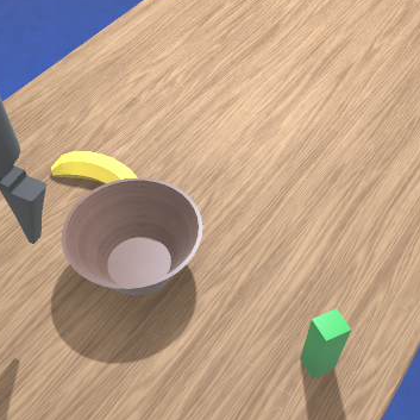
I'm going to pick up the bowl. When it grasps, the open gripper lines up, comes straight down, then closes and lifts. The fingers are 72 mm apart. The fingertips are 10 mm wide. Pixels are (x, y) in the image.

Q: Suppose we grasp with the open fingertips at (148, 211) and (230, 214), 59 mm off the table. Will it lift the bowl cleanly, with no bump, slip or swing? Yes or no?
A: No
